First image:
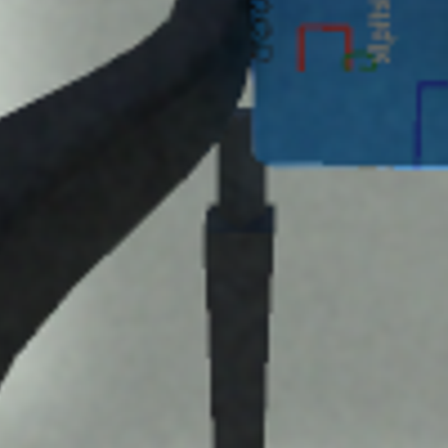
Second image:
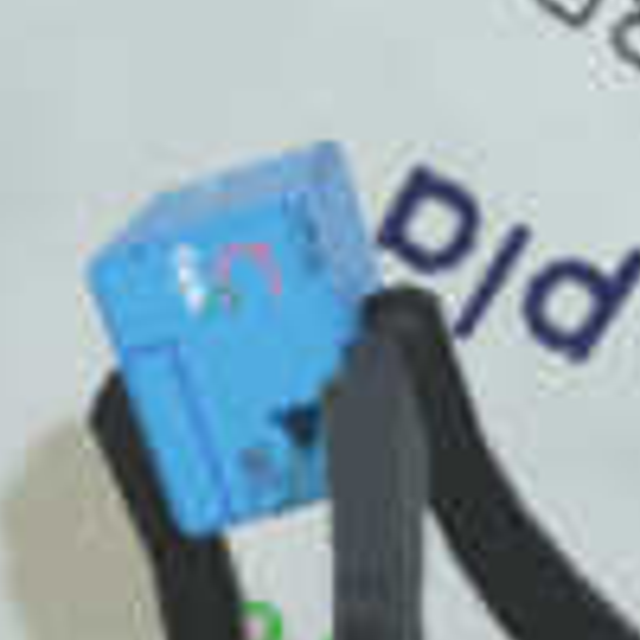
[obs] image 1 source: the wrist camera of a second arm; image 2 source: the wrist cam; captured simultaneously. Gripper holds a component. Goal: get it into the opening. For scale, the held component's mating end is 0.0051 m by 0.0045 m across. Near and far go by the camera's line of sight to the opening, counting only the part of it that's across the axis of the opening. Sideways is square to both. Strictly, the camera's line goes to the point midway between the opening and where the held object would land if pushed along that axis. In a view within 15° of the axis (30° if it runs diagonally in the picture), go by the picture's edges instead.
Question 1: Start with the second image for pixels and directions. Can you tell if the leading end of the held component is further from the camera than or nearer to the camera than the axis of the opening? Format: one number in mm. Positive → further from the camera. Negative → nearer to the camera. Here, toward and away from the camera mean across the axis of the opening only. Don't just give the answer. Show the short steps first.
The second image: leading end at (374, 347), opening at (300, 423)
The first image: leading end at (241, 110), opening at (324, 130)
Let g be the gap along the axis, d the offset away from the second image's camera, and s the offset to the right in the second image
s ≈ 3.7 mm
In the second image it looks -8.7 mm out along the axis: 0.3 g + 0.96 d - 0.03 s = -8.7
In the first image it looks -2.1 mm out along the axis: 0.84 g + 0.43 d + 0.33 s = -2.1
Solving: g = 0.7 mm, d = -9.2 mm
Answer: -9.2

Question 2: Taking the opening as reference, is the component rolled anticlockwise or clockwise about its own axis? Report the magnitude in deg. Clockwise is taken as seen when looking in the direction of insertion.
Hard to tell from this view: probably between 14° clockwise and 14° anticlockwise. A closer look or another angle would help.

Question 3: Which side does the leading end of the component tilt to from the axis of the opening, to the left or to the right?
Left

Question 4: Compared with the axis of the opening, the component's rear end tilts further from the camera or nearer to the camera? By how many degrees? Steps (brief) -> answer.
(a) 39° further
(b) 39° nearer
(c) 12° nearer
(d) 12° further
Leading end at (374, 347)
30 mm back along its center line: (377, 533)
If it were straight, that would be at (340, 443)
The difference has a component of 74.9 px further from the camera
At about 12.32 px/mm, that's 74.9 / 12.32 = 6.1 mm
Its rear end leans asin(6.1 / 30) = 12° that way, so its leading end points nearer to the camera
Answer: d
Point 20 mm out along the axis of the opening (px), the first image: (324, 288)
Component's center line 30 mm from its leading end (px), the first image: (239, 378)
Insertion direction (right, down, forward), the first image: [0.01, -0.87, -0.49]
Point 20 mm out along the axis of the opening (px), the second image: (272, 489)
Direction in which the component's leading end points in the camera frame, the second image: [-0.02, -0.65, 0.76]
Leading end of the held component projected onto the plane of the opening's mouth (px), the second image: (375, 345)
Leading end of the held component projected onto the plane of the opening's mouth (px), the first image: (240, 103)

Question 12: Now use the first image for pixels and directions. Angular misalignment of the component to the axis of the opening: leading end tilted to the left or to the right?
Right

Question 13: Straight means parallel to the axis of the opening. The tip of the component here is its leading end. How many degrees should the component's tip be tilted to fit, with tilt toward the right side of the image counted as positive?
-2°
